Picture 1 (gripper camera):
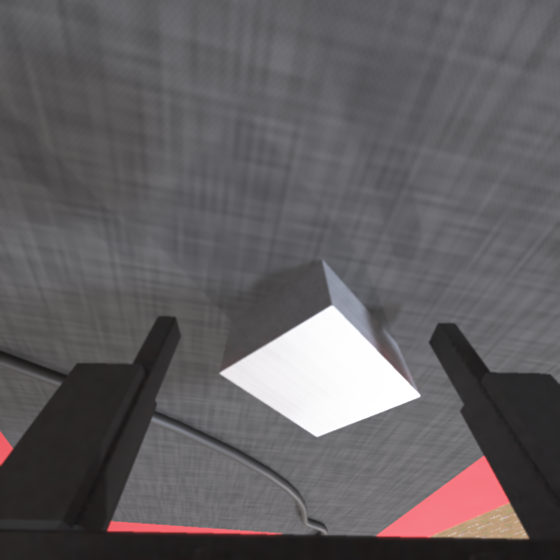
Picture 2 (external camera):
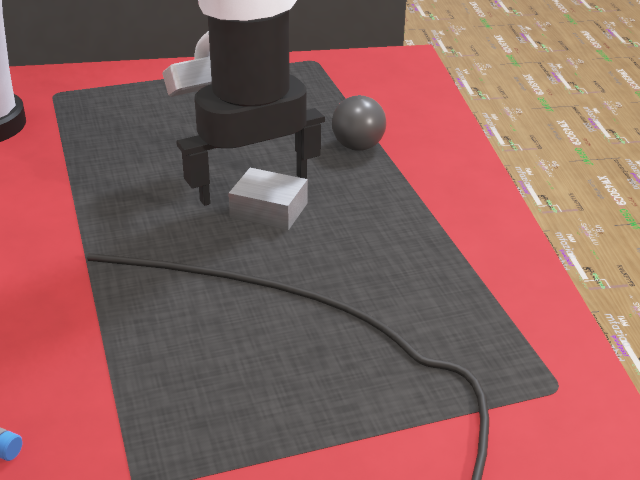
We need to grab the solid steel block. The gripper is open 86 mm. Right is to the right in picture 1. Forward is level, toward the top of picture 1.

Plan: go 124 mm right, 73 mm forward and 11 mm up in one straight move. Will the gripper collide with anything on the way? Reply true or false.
true
